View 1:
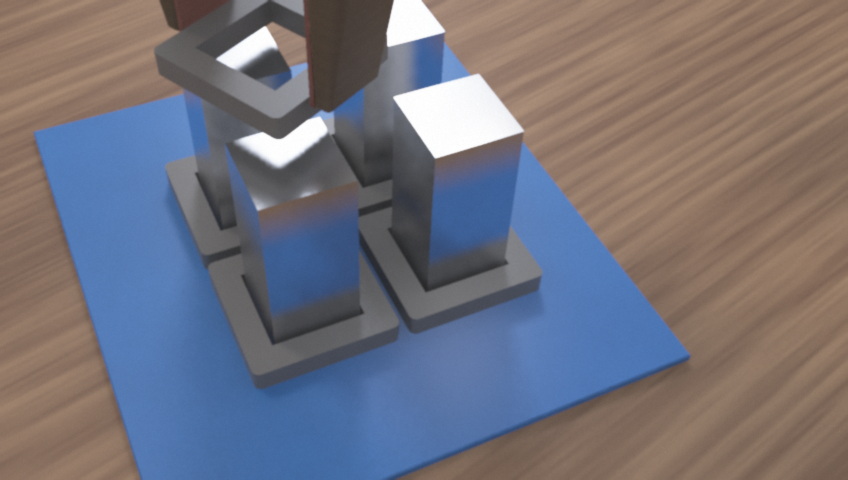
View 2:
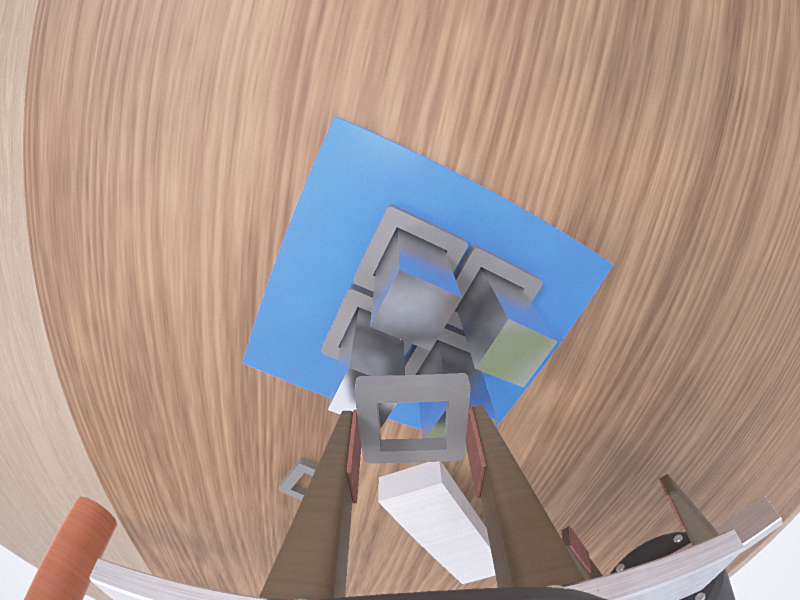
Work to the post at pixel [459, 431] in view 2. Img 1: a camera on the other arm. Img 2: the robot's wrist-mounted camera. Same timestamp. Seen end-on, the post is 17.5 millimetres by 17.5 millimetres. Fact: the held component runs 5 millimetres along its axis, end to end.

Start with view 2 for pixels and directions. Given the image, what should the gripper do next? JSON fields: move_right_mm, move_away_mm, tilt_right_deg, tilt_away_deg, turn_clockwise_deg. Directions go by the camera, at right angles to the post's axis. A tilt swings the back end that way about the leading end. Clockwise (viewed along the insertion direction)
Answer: {"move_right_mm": 13.3, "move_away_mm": 14.5, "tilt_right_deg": 1, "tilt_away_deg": 0, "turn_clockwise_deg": 28}

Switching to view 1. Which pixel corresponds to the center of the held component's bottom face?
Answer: (274, 65)

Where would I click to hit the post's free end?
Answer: (290, 161)

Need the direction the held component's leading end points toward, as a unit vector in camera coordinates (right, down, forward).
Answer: [-0.02, 0.68, 0.74]

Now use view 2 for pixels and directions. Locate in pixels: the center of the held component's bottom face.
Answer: (412, 415)

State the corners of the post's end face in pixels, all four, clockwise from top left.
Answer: (449, 404), (497, 420), (468, 455), (422, 441)

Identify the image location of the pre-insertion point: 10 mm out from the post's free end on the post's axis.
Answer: (464, 454)

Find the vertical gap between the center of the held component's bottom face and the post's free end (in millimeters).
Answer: 5.3 mm

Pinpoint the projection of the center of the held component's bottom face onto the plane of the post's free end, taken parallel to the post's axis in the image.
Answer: (411, 403)

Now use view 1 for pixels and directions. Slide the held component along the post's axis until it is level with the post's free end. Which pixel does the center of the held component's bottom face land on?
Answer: (277, 88)

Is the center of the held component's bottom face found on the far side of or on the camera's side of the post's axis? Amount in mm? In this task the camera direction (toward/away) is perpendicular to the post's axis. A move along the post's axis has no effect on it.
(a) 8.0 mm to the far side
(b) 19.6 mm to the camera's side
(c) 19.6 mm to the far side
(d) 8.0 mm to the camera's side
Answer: c

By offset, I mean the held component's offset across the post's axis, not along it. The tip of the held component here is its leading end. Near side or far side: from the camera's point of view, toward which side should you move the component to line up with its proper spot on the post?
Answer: Near side
